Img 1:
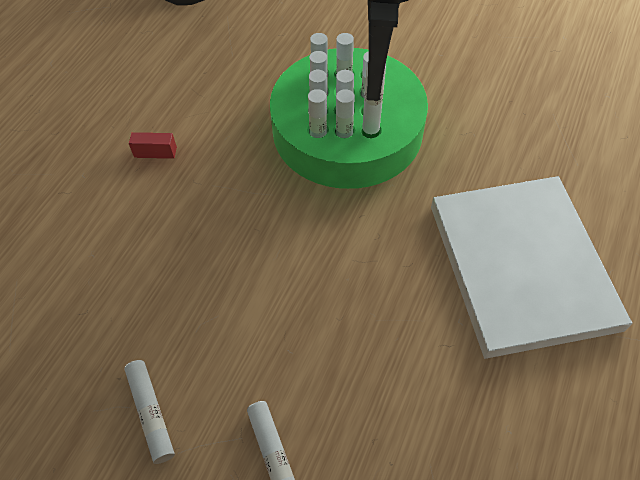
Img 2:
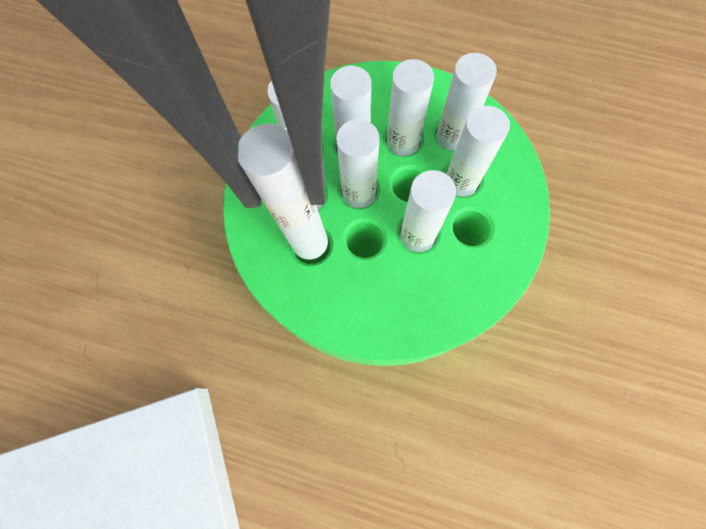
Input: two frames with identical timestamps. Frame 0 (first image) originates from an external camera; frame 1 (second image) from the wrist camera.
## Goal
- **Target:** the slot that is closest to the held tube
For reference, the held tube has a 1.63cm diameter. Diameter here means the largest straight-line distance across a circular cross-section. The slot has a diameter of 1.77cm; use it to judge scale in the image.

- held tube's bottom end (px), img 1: [371, 128]
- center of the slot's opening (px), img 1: [370, 130]
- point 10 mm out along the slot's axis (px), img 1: [371, 122]
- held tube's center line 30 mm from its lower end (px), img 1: [372, 106]
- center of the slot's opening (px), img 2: [311, 244]
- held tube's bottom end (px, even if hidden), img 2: [310, 242]
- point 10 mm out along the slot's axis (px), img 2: [308, 237]
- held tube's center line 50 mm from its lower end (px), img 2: [287, 196]
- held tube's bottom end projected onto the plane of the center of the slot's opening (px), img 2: [310, 244]
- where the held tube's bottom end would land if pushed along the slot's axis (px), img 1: [370, 130]
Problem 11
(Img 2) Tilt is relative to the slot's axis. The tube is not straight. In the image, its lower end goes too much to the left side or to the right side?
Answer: right
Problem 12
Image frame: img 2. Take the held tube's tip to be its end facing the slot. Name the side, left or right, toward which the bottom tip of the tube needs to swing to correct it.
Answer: left
